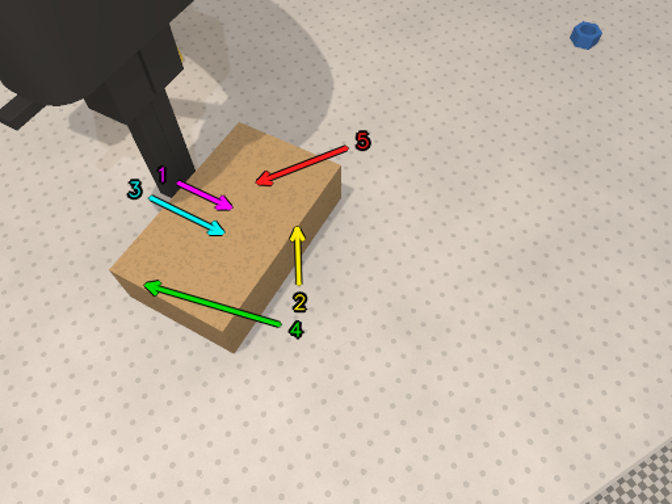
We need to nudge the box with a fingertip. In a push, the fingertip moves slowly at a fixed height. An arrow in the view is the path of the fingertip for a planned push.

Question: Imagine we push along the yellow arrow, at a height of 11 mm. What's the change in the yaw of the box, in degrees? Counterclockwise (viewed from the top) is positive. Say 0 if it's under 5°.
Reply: 12
